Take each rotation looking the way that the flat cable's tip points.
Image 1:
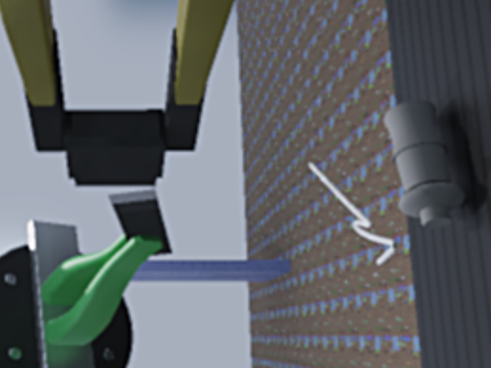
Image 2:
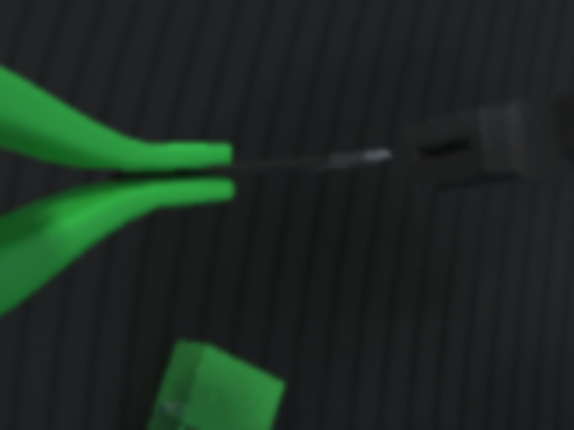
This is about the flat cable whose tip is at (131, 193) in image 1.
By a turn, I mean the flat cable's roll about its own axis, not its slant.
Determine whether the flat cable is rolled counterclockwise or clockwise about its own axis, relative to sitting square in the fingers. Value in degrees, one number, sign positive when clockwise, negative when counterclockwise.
-7.0
